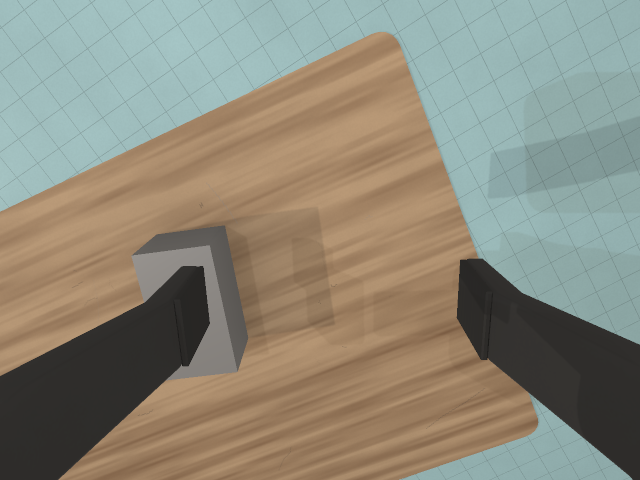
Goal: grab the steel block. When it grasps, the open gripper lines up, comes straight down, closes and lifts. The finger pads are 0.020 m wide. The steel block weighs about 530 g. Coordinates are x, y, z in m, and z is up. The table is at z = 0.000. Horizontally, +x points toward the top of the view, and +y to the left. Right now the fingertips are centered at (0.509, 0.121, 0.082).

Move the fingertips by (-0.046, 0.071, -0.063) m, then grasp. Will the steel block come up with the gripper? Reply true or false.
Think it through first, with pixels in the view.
Open fingertips: (98, 329) and (266, 325)
Their height above the table: 0.019 m
Way in: clear.
The fingers overlap it by 0.013 m from their tips.
Width at the pads: 0.034 m
Once gripped, the pads press on it head-on.
Weight: about 530 g
Center of mass: (195, 301), 0.012 m horizontally from the middle of where it's gripped
The pads can hold that.
Answer: true

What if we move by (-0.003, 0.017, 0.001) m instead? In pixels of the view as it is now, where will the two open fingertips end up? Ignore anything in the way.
(154, 304) and (403, 298)
